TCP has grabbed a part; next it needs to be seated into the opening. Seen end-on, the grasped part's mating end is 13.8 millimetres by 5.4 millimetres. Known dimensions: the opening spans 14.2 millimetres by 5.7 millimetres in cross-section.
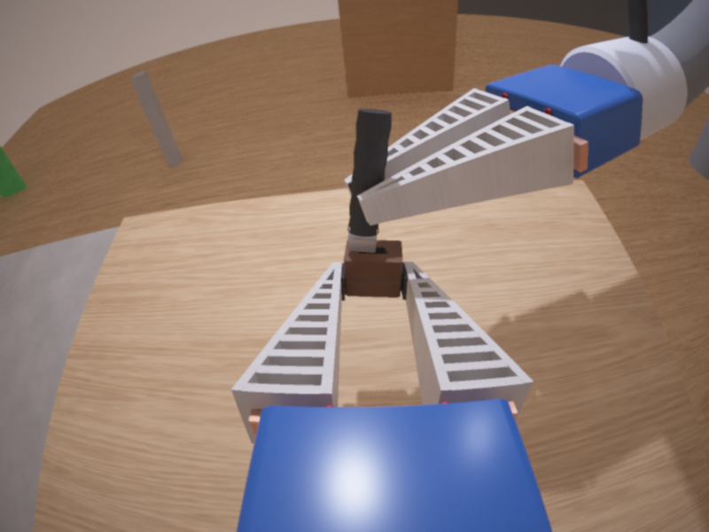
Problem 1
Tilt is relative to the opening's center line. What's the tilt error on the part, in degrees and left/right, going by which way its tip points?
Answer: 6° left

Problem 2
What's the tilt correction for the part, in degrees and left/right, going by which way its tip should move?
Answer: 6° right

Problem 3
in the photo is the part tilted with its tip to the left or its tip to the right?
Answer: left

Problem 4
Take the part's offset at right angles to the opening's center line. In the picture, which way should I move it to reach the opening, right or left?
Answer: right

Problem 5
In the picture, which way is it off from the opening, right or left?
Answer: left
